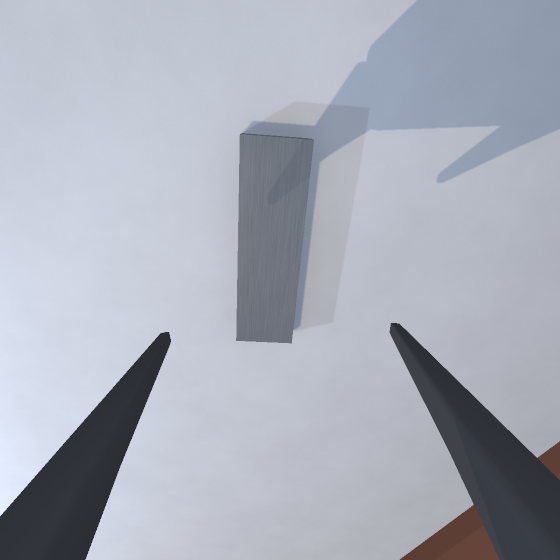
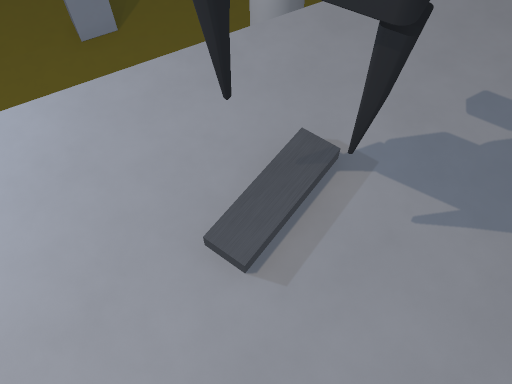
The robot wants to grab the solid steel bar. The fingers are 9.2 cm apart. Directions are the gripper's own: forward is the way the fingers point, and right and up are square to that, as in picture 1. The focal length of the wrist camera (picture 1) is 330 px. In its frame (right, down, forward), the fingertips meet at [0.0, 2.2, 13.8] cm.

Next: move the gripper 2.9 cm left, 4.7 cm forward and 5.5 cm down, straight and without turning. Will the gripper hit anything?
No
